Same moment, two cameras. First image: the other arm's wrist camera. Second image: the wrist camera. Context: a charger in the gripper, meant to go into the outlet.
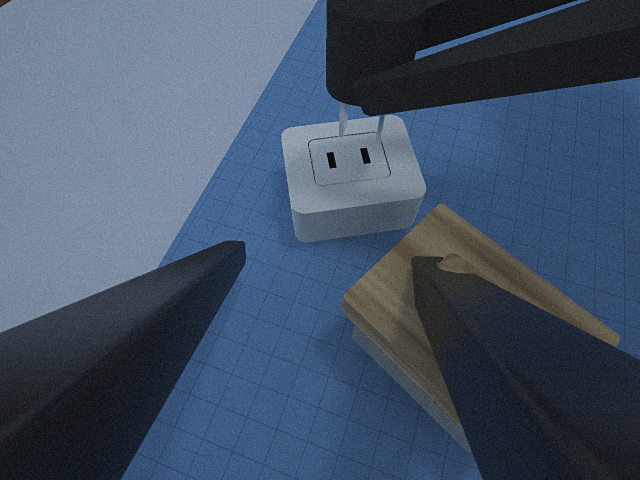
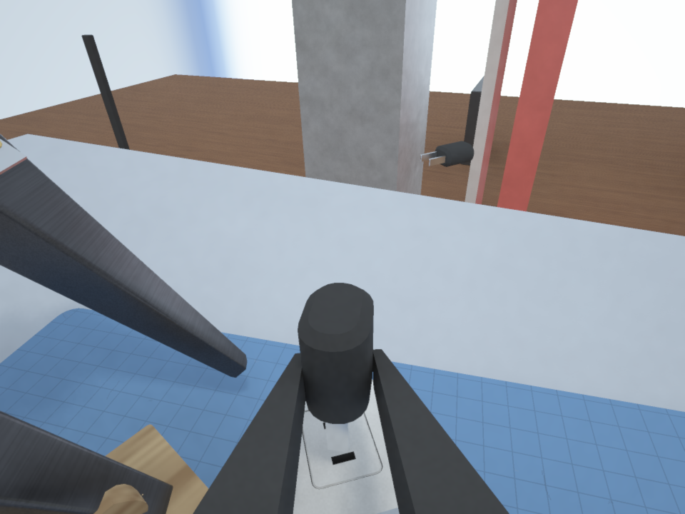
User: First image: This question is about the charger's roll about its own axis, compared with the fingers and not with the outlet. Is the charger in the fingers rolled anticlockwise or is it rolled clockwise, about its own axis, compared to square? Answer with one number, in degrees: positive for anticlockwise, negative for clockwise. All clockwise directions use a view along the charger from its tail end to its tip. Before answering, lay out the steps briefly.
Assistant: Across its tip, its midline runs from x=340, y=130 to x=381, y=138
Square in the fingers, that would run from x=340, y=134 to x=381, y=135
So it's rolled about 12° clockwise
So: -12
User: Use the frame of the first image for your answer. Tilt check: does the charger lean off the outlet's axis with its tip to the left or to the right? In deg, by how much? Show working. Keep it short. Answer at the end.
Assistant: Tip at x=360, y=134
30 mm back along its center line: x=369, y=58
If it were straight, that would be at x=369, y=58
The difference has a component of 0.0 px to the left
At about 3.61 px/mm, that's 0.0 / 3.61 = 0.0 mm
Its tail end leans asin(0.0 / 30) = 0° that way
So: 0°
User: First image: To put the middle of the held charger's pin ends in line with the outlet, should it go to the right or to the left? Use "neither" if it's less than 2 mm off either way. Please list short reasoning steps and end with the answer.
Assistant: Tip at x=360, y=134, outlet at x=348, y=157
Gap along the axis ≈ 10.9 mm
Pushed straight in, it lands at x=358, y=155
Its miss has a component of 9.5 px to the right
Scale that way ≈ 2.71 px/mm
Offset = 9.5 / 2.71 = 3.5 mm
So: Left
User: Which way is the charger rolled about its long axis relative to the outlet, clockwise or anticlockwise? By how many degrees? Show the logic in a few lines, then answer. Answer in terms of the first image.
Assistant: Across its tip, its midline runs from x=340, y=130 to x=381, y=138
Matched to the outlet, that would run from x=340, y=137 to x=380, y=132
So it's rolled about 24° clockwise
So: Clockwise, 24°
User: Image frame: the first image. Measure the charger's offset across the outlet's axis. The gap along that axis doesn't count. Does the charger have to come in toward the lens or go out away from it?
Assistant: in
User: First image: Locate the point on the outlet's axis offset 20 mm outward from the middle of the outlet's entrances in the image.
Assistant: x=351, y=117
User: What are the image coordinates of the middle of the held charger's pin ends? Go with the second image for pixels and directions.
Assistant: x=342, y=429
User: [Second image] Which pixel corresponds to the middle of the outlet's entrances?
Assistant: x=338, y=440
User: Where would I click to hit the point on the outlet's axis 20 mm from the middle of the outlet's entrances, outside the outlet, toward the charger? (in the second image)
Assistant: x=336, y=401
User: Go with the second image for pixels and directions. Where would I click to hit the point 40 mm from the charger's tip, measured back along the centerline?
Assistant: x=337, y=334
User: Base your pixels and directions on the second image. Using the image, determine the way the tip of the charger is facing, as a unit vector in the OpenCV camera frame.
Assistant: [0.03, 0.83, 0.56]
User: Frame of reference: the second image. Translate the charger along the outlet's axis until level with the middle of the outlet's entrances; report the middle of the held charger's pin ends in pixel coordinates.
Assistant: x=343, y=450
